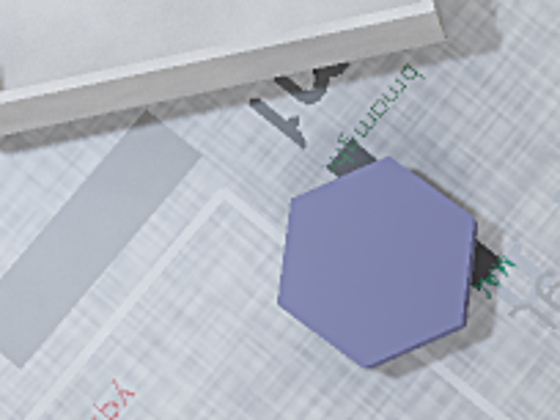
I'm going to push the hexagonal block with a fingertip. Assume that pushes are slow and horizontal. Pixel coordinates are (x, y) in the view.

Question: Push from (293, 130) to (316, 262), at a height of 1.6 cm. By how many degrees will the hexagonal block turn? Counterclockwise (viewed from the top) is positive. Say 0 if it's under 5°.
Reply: 21
